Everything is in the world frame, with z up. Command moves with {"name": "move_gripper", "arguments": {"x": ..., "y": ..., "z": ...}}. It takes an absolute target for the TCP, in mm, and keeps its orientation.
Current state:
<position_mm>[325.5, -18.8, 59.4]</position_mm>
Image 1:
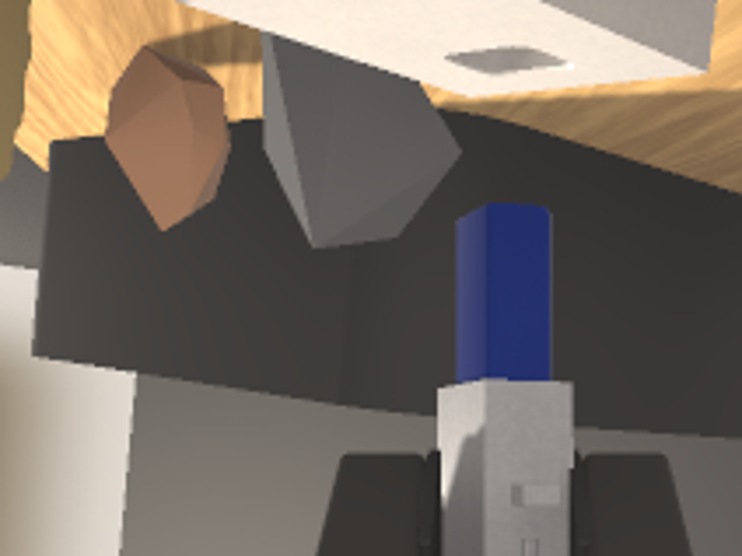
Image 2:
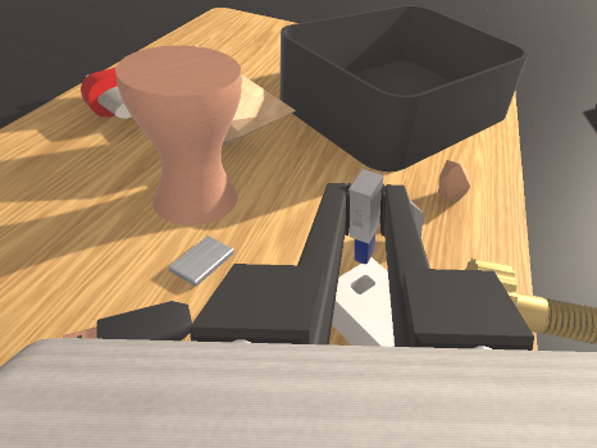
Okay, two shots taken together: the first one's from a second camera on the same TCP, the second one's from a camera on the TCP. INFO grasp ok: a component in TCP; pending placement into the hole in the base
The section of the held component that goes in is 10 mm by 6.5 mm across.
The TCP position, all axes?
[325.5, -18.8, 59.4]
